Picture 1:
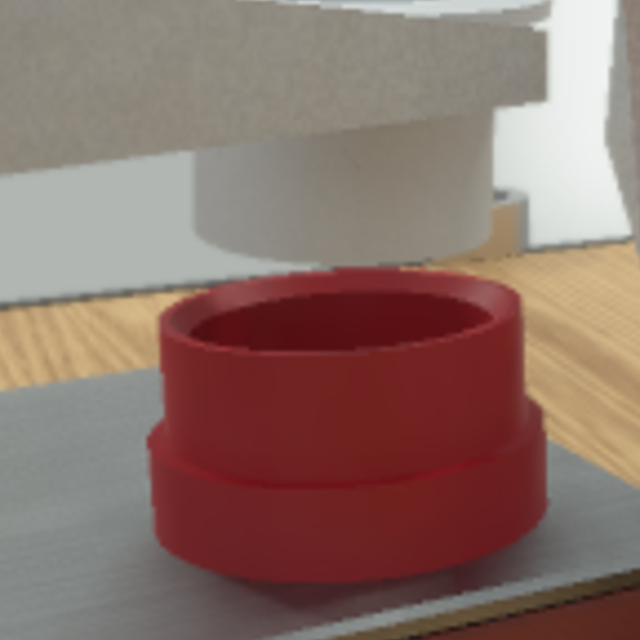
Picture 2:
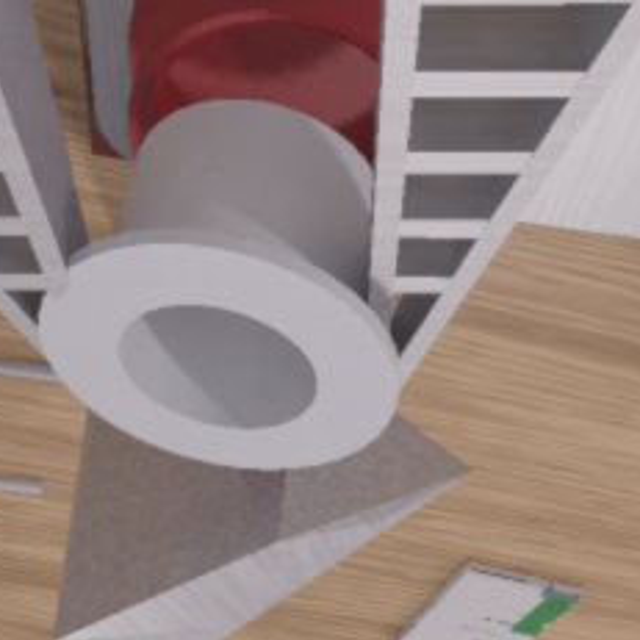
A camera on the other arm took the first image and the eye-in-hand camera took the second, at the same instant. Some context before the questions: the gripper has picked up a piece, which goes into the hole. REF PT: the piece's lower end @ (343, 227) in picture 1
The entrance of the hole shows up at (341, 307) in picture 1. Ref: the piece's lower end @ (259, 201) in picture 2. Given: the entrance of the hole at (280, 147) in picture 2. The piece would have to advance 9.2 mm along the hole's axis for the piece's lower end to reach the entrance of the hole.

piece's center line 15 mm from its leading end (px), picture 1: (345, 89)
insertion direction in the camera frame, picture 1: [0.04, 0.98, 0.20]
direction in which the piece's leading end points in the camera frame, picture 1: [-0.03, 0.97, 0.25]
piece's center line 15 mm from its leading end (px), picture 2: (235, 298)
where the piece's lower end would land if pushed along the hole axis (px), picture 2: (267, 146)
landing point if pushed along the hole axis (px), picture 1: (348, 310)
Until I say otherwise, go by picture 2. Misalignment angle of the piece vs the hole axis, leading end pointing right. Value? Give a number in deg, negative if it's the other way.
+4
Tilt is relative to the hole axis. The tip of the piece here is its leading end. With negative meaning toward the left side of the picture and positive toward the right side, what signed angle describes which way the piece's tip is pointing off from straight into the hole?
+4°
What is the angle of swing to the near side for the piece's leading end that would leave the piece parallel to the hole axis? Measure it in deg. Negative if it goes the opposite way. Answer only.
-2
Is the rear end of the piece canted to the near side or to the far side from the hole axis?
far side
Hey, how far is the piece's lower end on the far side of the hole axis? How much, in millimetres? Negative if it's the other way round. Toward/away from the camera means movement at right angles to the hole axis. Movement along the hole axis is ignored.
+0.2
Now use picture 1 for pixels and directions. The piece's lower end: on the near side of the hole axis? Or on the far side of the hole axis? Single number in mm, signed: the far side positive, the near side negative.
-1.5
